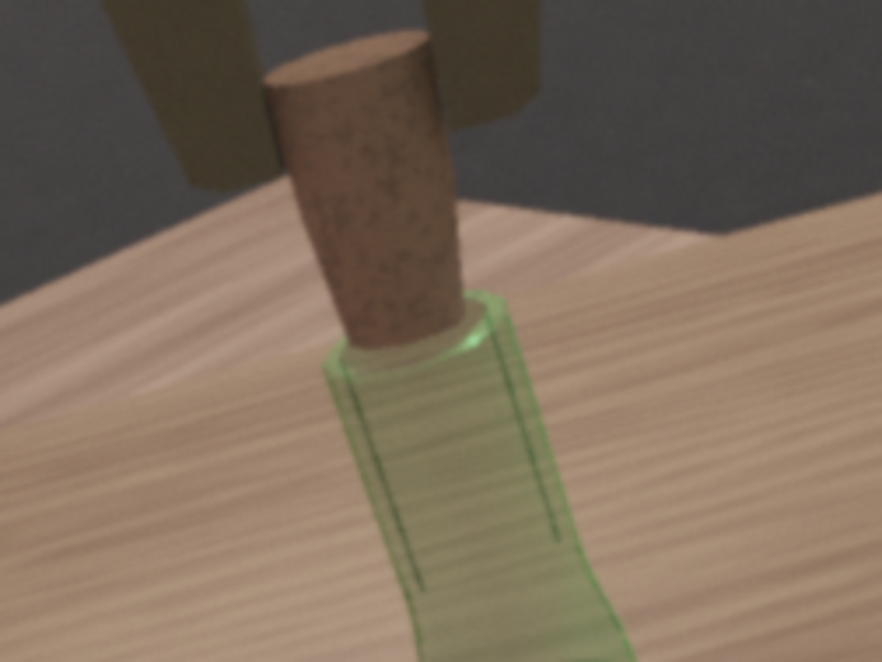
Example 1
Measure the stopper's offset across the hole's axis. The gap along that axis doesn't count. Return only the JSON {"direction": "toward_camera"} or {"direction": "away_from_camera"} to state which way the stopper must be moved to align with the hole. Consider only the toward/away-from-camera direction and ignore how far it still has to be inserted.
{"direction": "away_from_camera"}
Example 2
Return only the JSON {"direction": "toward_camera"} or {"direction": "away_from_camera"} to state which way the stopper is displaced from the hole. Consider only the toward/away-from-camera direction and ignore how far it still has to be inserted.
{"direction": "toward_camera"}
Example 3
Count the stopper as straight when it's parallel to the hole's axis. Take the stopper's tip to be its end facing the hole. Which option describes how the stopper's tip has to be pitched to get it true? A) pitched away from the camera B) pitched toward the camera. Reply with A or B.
A
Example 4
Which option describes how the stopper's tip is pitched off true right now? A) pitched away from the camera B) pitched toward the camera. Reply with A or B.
B
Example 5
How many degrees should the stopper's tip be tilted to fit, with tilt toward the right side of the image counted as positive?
6°
